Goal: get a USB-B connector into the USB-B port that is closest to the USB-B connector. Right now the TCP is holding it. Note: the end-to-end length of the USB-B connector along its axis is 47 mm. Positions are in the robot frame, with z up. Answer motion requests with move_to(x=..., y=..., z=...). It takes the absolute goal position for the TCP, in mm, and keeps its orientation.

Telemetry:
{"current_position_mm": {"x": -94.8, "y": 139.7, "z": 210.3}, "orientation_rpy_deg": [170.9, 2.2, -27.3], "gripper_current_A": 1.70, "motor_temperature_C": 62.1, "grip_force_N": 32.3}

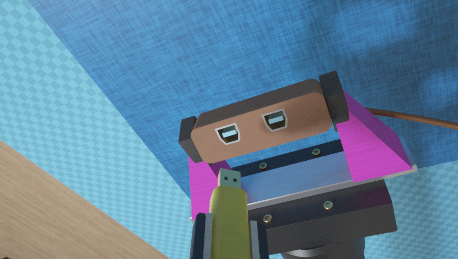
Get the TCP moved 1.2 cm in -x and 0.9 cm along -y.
move_to(x=-106.8, y=130.7, z=210.3)
